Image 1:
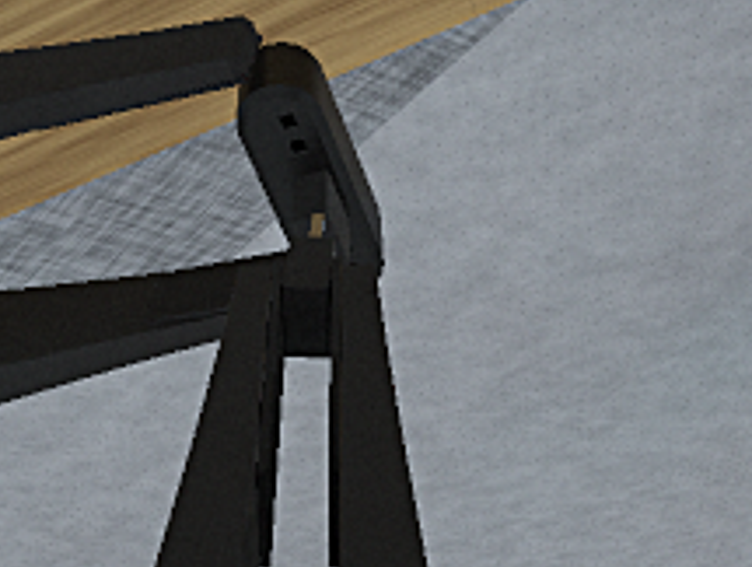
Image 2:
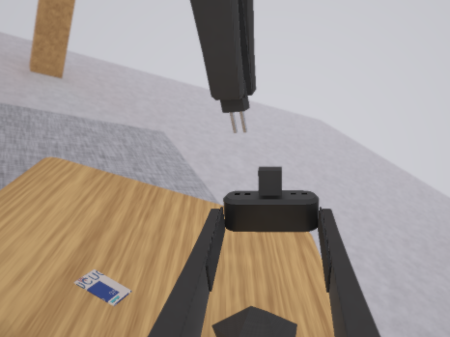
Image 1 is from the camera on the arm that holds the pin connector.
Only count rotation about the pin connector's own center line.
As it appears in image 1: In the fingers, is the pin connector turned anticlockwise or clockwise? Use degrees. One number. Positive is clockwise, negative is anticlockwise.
0.2
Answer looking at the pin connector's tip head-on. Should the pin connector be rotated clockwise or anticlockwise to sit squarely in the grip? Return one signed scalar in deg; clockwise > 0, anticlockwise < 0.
0.2
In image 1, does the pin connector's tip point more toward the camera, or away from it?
Away
